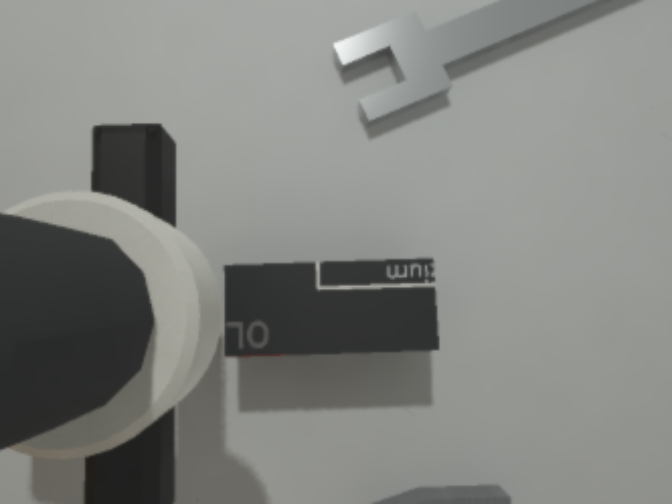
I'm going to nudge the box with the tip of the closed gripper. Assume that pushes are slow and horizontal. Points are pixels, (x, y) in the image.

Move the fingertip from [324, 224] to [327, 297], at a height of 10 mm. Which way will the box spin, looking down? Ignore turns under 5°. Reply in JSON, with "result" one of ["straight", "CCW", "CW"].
{"result": "straight"}
